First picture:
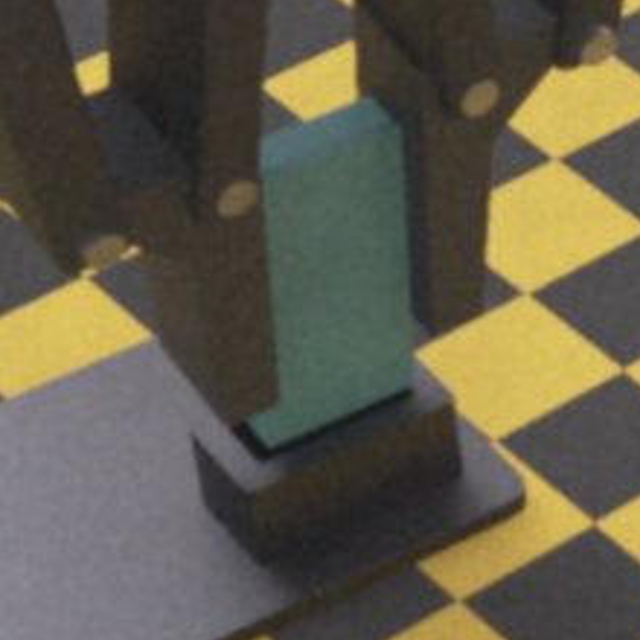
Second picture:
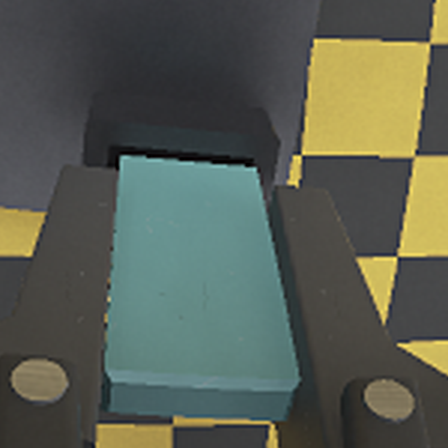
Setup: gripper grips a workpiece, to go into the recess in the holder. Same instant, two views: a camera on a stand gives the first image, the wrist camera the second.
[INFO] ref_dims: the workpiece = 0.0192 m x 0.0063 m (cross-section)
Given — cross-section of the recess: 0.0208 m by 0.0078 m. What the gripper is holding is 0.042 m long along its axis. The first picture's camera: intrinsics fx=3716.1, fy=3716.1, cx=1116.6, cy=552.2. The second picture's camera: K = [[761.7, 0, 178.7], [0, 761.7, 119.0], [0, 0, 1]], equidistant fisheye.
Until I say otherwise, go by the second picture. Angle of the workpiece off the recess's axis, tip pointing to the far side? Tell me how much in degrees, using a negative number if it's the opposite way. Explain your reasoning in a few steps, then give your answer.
Tip at (186, 177)
30 mm back along its center line: (194, 319)
If it were straight, that would be at (197, 294)
The difference has a component of 25.6 px to the far side
At about 7.44 px/mm, that's 25.6 / 7.44 = 3.4 mm
Its back end leans asin(3.4 / 30) = 7° that way, so its tip points to the near side
=> -7

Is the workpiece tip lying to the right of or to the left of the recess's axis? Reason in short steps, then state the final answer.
Tip at (186, 177), recess at (178, 176)
Gap along the axis ≈ 0.5 mm
Pushed straight in, it lands at (185, 175)
Its miss has a component of 7.5 px right
Scale that way ≈ 6.97 px/mm
Offset = 7.5 / 6.97 = 1.1 mm
=> right

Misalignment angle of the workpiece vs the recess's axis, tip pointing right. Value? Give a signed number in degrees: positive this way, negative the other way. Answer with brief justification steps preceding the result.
Tip at (186, 177)
30 mm back along its center line: (194, 319)
If it were straight, that would be at (197, 294)
The difference has a component of 4.5 px left
At about 9.18 px/mm, that's 4.5 / 9.18 = 0.5 mm
Its back end leans asin(0.5 / 30) = 1° that way, so its tip points right
=> 1
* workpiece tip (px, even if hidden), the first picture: (329, 404)
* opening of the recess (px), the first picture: (322, 411)
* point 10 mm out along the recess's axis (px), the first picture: (312, 346)
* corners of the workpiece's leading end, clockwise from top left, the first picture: (252, 421), (384, 363), (404, 387), (272, 445)
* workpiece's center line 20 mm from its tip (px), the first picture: (320, 282)
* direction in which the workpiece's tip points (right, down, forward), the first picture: [-0.11, 0.66, 0.74]
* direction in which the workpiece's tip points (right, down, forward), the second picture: [-0.02, -0.46, 0.89]
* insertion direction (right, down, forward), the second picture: [-0.03, -0.35, 0.93]
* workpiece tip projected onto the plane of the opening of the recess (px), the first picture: (329, 407)

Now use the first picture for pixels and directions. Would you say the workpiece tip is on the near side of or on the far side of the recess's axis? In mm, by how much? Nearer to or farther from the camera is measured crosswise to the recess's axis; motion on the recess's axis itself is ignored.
0.6 mm to the far side
